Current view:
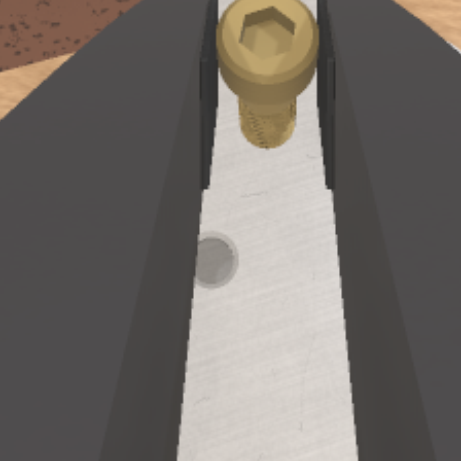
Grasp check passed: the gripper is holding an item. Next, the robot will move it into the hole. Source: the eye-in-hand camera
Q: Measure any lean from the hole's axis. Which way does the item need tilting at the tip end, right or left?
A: Left

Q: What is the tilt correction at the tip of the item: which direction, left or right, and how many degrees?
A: Left, 3.1°

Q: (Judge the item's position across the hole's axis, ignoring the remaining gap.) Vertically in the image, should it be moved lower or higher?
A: Lower

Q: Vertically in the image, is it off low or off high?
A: High

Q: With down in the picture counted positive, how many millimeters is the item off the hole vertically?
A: -3 mm

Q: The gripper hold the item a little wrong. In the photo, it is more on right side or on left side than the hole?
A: Right side

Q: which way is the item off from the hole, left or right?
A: right

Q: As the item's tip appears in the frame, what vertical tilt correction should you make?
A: Tip tilted up

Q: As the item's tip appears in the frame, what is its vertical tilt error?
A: Tip tilted down
